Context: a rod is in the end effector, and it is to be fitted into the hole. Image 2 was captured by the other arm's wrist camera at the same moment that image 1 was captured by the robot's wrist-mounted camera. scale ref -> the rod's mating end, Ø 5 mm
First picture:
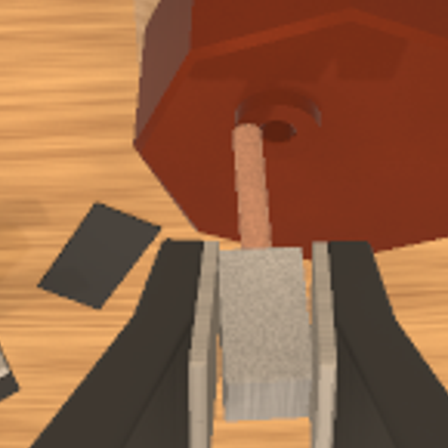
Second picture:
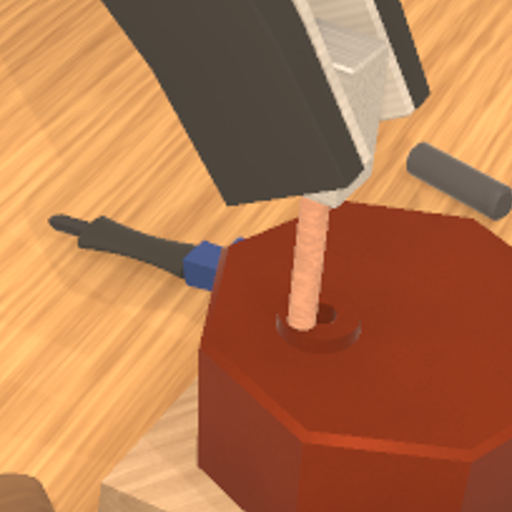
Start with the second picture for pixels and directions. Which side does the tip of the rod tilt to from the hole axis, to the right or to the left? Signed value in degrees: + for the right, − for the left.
-1

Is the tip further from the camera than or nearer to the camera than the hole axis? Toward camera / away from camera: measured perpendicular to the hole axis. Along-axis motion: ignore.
Nearer

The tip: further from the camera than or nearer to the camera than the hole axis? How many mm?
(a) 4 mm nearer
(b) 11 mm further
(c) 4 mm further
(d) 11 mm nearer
a

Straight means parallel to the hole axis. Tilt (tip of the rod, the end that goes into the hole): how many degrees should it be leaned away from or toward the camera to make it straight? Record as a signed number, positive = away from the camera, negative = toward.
5°

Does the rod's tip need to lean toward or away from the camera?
It needs to lean away from the camera.

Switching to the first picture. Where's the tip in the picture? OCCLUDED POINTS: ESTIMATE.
(246,131)

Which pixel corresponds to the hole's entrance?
(277,132)

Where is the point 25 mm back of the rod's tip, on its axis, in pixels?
(256,248)

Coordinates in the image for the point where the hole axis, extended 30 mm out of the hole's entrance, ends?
(275,276)

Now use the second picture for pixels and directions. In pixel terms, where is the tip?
(301,323)

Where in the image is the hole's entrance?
(319,311)

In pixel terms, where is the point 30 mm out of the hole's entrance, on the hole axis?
(333,173)

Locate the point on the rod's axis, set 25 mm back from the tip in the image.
(315,202)

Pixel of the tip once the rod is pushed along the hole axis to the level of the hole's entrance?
(301,326)

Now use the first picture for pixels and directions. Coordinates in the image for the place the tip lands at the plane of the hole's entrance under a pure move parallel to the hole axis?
(246,128)
